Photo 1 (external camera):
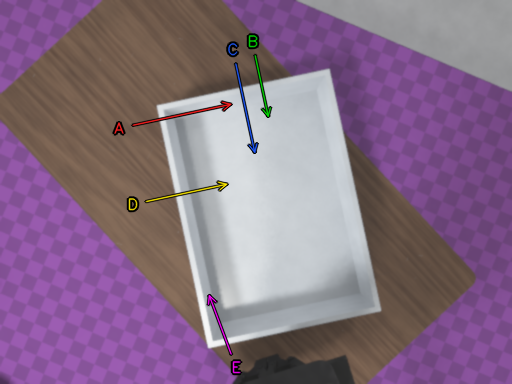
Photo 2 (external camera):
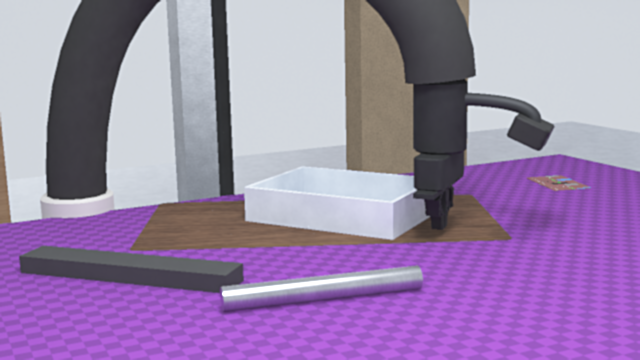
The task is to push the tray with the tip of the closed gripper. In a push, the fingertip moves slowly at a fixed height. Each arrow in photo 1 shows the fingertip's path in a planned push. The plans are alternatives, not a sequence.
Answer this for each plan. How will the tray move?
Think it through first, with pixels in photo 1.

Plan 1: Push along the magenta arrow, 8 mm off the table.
Center of mass: (267, 206)
Path: (231, 354) to (209, 295)
Looking along the push, its line passes 74 mm left of the center of mass.
Pushing on the left turns it clockwise.
Answer: It slides, and turns clockwise by about 10° (seen from above).

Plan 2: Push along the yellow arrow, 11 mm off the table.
Center of mass: (267, 206)
Path: (146, 201) to (226, 184)
Looking along the push, its line passes 26 mm left of the center of mass.
Pushing on the left turns it clockwise.
Answer: It slides, and turns clockwise by about 20° (seen from above).
